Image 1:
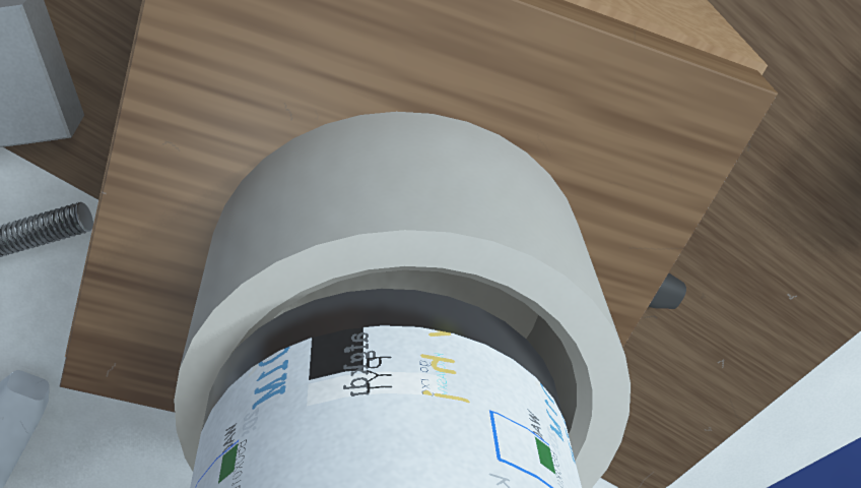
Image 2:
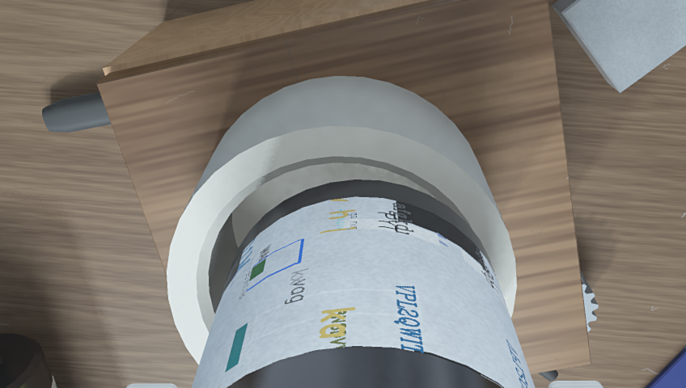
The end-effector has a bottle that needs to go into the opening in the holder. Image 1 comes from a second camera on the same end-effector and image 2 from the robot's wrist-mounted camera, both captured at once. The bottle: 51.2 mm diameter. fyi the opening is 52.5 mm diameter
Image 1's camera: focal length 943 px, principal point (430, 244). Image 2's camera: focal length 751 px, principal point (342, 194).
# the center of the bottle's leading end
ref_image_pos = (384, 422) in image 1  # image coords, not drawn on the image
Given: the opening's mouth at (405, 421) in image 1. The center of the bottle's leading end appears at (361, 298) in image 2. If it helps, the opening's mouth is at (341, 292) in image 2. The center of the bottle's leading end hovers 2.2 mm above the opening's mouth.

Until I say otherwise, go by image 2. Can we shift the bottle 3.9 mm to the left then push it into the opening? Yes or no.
Yes. It's already straight, so go ahead.
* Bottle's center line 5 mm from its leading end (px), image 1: (385, 447)
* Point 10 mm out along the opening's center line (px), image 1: (408, 471)
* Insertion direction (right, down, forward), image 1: [-0.06, -0.55, 0.84]
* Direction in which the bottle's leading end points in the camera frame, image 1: [-0.06, -0.55, 0.84]
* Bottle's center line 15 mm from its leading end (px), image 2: (361, 343)
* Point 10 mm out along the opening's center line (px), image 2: (340, 320)
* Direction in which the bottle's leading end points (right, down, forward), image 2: [0.02, -0.39, 0.92]
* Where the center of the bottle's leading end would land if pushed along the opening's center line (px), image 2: (361, 292)
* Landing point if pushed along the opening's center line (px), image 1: (384, 411)
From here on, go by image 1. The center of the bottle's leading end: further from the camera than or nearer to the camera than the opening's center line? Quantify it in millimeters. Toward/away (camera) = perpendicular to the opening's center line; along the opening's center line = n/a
2.2 mm nearer
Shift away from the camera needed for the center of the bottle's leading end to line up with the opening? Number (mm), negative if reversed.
2.2
